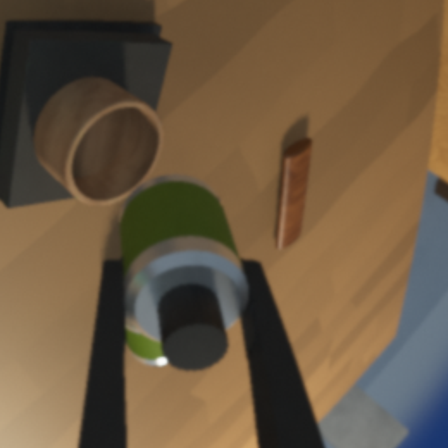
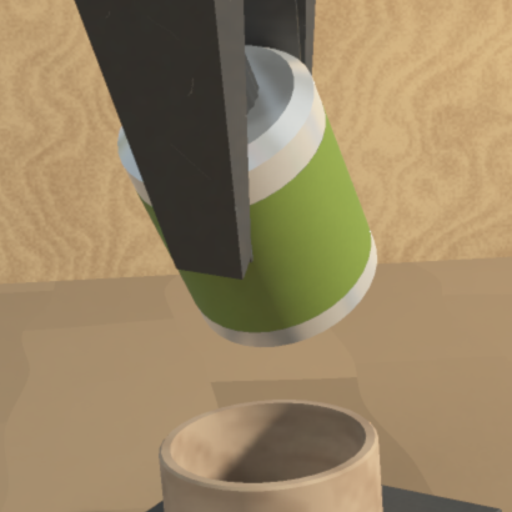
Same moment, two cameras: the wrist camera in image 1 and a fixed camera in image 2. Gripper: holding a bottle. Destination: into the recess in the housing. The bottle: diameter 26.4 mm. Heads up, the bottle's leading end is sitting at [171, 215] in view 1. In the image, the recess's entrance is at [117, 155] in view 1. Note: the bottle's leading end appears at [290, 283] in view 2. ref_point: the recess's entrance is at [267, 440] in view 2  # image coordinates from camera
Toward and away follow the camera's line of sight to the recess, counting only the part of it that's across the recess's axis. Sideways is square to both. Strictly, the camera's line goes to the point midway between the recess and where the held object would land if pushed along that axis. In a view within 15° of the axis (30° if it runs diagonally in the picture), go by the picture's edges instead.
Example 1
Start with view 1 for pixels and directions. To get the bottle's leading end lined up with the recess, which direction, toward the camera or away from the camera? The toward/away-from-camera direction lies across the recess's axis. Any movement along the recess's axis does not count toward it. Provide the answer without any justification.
Toward
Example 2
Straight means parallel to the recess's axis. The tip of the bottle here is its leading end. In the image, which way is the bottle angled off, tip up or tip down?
Tip up
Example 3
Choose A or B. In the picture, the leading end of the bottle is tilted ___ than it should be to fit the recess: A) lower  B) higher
B
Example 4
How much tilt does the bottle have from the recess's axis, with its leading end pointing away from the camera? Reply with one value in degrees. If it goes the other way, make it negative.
25
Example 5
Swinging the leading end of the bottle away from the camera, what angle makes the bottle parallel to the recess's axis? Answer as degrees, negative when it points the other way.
-25
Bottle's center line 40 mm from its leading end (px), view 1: [191, 325]
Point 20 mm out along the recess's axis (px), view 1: [161, 190]
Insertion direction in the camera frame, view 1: [-0.52, -0.59, 0.61]
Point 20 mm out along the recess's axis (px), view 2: [257, 311]
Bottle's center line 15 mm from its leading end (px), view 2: [257, 210]
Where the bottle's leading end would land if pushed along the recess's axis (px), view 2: [302, 442]
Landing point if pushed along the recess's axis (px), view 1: [117, 170]
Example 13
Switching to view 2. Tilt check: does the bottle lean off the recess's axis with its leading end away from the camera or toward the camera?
Away
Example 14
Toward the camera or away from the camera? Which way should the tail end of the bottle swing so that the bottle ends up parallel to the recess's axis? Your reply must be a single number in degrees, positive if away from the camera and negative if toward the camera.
29
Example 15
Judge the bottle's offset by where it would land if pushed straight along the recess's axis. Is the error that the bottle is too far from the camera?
No
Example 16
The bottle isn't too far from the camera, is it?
No, it isn't.
